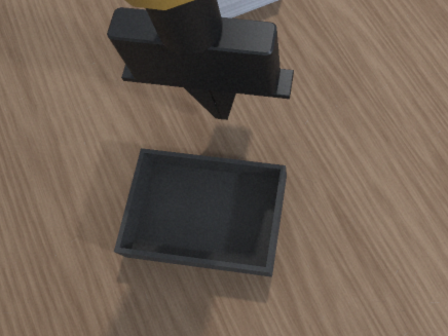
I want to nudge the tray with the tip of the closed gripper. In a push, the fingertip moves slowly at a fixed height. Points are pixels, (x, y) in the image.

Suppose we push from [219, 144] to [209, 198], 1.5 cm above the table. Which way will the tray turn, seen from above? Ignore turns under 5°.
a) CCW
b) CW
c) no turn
c
